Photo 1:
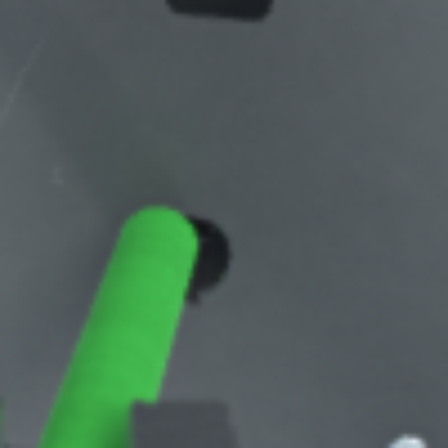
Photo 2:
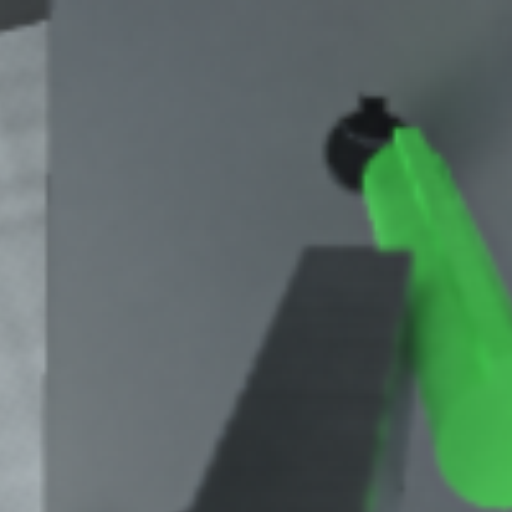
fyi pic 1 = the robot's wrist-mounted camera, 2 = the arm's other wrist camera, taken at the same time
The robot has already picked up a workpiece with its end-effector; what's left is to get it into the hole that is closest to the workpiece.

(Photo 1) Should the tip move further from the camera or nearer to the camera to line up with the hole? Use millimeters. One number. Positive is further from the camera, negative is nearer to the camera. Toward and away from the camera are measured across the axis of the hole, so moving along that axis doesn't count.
2
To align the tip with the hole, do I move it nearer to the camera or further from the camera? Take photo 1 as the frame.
Further
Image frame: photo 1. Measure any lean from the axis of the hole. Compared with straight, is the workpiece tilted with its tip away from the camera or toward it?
It's tilted with its tip toward the camera.
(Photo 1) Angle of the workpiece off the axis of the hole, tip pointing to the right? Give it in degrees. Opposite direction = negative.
6
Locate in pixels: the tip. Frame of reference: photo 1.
[158, 243]
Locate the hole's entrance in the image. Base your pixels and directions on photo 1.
[190, 256]
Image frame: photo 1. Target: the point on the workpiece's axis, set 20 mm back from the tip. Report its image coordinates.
[134, 316]
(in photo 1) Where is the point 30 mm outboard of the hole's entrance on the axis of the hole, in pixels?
[188, 353]
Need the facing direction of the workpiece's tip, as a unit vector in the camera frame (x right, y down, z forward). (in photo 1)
[0.20, -0.41, 0.89]
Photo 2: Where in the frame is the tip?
[406, 183]
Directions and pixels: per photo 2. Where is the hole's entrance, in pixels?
[371, 153]
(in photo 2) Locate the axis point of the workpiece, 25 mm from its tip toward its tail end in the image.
[430, 245]
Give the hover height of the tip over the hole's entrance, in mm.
3
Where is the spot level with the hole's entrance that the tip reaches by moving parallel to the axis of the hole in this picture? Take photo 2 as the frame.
[406, 175]
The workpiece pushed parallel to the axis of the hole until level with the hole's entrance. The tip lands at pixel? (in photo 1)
[159, 236]
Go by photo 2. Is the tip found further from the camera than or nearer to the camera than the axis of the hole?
Further
